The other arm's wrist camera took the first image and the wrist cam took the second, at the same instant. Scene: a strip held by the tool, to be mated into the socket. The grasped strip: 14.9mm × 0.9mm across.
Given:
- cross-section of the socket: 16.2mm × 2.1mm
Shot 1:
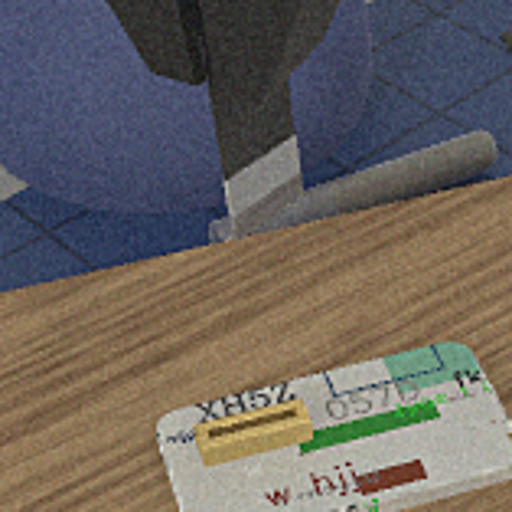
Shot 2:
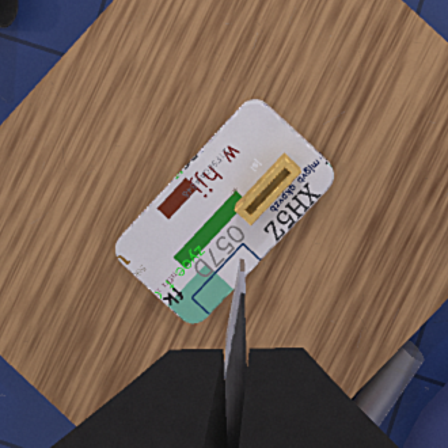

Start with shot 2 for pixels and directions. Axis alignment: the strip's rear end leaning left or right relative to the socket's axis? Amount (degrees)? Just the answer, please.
right, 5.2°
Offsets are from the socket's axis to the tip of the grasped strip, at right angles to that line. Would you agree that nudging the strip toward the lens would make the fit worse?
No
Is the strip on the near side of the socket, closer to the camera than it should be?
No
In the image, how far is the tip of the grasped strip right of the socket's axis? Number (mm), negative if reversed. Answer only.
-5
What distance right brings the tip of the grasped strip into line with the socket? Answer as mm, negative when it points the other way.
5
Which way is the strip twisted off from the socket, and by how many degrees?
Counterclockwise, 32.5°
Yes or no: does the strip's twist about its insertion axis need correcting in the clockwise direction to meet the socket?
Yes
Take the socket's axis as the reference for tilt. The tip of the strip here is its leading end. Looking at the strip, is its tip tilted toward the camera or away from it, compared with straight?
toward
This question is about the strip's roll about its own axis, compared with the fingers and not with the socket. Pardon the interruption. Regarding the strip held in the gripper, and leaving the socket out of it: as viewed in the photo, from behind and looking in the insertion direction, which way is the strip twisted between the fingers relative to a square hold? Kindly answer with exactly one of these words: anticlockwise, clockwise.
clockwise
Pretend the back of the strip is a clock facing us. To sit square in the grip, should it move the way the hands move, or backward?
It should move backward, 12.4°.
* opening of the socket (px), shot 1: [252, 422]
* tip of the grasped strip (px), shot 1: [269, 217]
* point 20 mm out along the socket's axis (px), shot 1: [239, 336]
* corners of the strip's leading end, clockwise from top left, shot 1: [233, 239], [299, 193], [303, 195], [237, 241]
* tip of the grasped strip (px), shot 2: [235, 297]
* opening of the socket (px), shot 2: [267, 192]
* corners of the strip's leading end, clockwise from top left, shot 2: [239, 258], [244, 259], [230, 336], [225, 335]
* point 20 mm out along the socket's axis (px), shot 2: [266, 222]
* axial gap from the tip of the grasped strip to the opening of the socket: 42 mm
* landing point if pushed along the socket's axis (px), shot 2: [248, 209]
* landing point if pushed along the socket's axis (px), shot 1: [290, 414]
